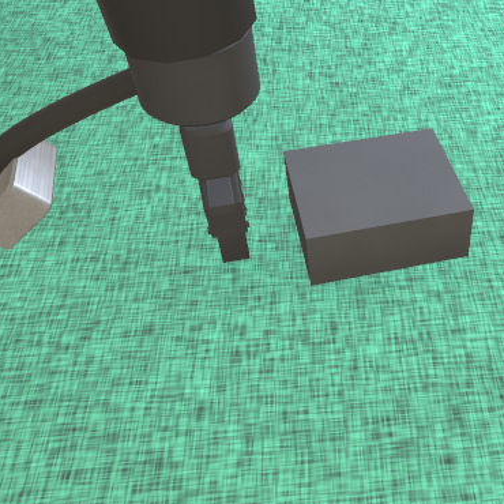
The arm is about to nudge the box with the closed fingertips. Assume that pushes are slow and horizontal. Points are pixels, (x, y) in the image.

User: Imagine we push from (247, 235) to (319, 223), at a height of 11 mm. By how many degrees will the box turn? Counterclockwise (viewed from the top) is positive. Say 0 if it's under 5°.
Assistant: 0
